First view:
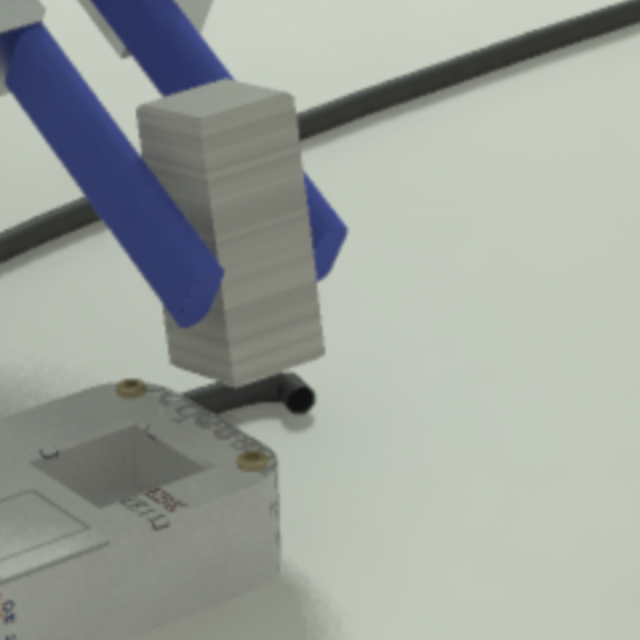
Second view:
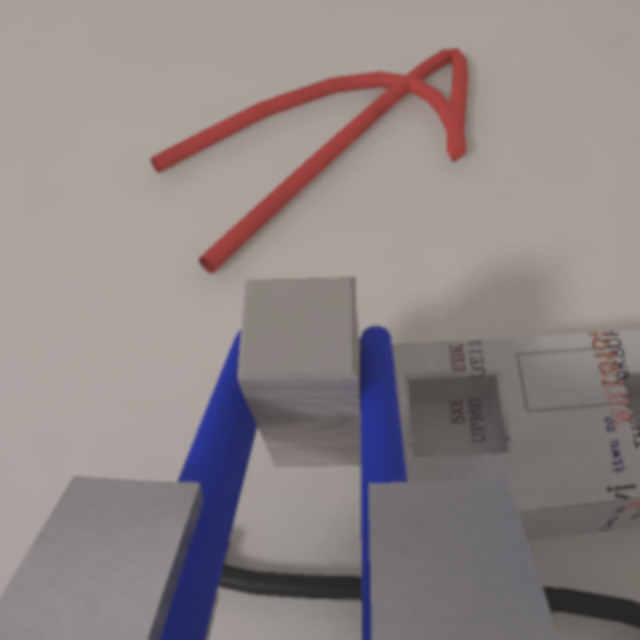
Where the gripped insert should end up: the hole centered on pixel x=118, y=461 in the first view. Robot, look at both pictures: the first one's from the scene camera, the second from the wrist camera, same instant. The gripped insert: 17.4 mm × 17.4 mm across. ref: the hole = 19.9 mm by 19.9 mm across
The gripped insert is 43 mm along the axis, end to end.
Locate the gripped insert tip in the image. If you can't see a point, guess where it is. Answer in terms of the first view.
[247, 363]
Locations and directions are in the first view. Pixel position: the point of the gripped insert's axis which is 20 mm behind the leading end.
[232, 241]
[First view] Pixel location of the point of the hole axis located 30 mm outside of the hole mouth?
[108, 282]
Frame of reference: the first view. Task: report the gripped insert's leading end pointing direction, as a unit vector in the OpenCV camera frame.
[0.15, 0.94, 0.30]
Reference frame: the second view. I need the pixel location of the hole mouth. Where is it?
[457, 412]
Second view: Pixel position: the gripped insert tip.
[319, 426]
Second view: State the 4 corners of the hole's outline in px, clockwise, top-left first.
[407, 376], [496, 372], [509, 450], [413, 456]
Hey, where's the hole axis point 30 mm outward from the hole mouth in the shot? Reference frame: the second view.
[470, 326]
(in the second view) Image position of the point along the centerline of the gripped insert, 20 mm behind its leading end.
[311, 386]
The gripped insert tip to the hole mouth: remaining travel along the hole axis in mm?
6 mm
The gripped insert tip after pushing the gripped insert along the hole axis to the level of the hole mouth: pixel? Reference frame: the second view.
[321, 439]
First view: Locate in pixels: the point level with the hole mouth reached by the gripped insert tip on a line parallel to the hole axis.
[248, 395]
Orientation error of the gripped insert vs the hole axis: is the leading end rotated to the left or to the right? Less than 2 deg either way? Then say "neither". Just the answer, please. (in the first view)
right
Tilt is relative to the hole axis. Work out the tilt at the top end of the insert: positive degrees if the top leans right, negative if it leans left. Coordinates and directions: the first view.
-4.9°
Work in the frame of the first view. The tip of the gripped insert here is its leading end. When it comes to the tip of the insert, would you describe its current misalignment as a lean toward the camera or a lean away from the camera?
Toward
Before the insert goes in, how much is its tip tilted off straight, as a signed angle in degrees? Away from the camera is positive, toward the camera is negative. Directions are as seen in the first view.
-7.8°
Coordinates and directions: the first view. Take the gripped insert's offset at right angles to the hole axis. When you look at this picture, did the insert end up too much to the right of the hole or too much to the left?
right
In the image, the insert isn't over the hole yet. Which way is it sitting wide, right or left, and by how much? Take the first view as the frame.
Right, 21 mm
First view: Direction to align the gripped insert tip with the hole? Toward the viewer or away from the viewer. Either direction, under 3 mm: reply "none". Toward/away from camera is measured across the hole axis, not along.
toward
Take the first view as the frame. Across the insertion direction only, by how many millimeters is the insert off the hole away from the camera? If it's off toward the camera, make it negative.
+21 mm
